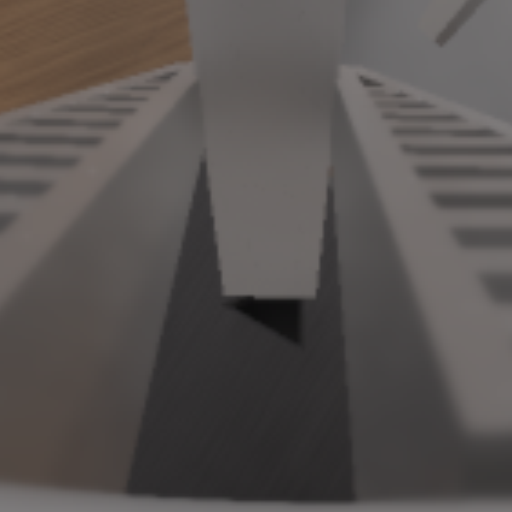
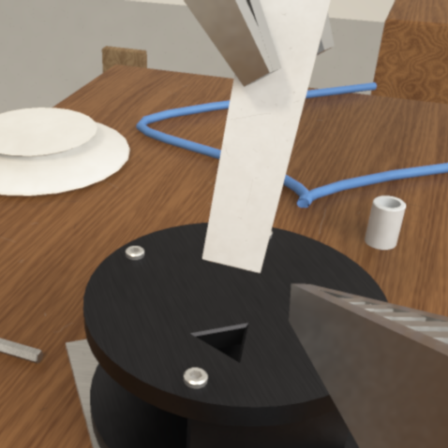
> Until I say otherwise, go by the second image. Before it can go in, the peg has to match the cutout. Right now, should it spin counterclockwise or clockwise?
clockwise

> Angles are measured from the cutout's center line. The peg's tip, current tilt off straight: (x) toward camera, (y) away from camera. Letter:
y

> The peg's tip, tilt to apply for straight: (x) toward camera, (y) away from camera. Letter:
x

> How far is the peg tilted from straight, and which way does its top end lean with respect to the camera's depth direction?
6 degrees, top end toward the camera

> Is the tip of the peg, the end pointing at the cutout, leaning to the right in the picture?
No

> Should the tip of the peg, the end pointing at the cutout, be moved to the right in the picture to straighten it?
Yes

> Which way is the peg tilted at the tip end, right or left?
Left
